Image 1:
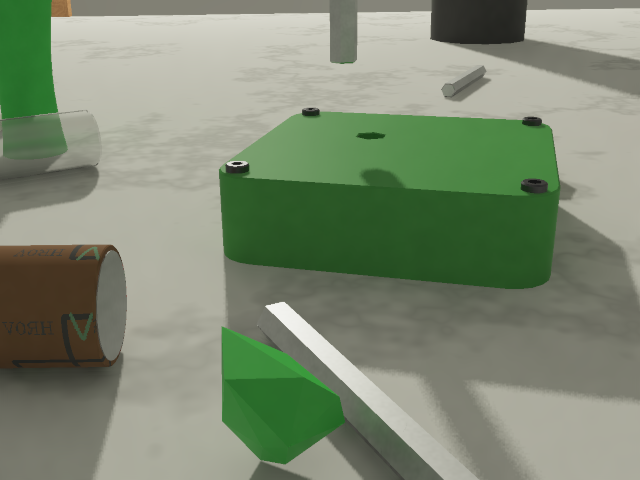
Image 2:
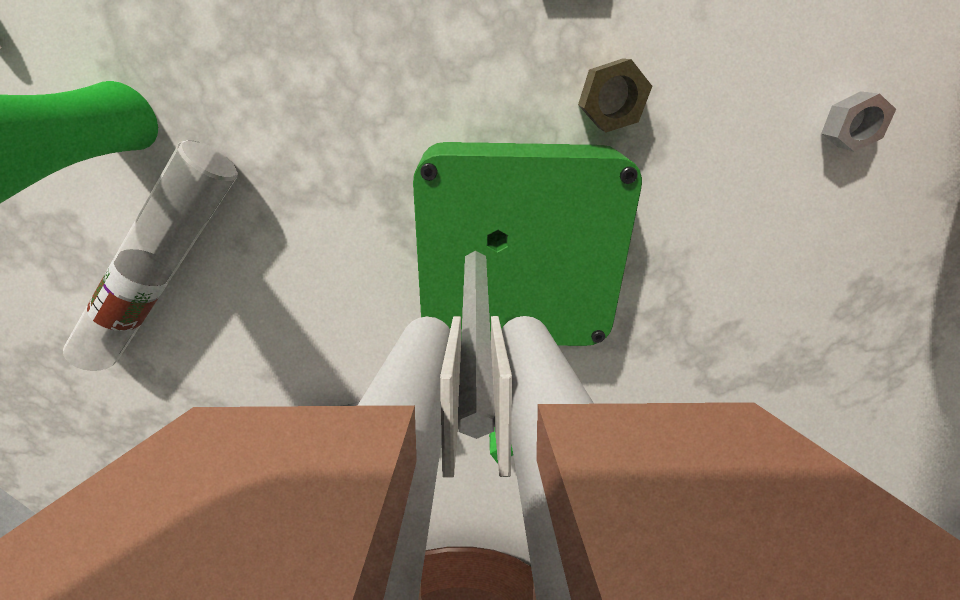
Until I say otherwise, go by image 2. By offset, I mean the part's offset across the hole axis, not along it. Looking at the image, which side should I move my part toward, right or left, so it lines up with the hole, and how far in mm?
Right, 7.7 mm

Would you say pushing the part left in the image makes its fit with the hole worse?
Yes

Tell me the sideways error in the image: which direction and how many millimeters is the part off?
Left, 7.7 mm

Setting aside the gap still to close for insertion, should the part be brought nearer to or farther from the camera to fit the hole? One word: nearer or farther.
farther

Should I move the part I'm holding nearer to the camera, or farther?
I should move it farther.

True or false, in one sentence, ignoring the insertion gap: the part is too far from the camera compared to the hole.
False, it is not too far from the camera.
